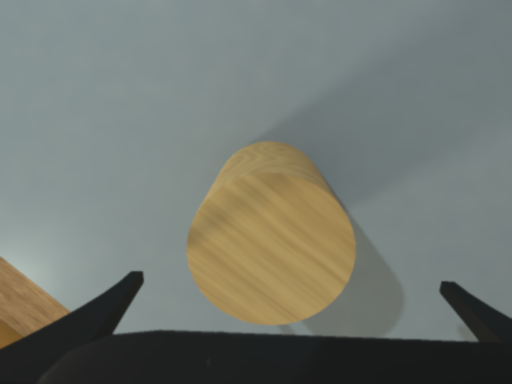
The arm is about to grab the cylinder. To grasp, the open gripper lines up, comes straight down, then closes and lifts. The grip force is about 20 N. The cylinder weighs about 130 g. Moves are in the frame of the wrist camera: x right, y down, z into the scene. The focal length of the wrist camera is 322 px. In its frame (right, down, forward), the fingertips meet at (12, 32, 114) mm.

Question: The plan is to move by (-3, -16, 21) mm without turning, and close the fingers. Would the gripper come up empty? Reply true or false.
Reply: false

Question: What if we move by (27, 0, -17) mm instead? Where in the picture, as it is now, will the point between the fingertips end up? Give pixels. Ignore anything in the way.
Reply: (384, 296)

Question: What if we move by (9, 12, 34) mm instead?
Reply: (302, 285)
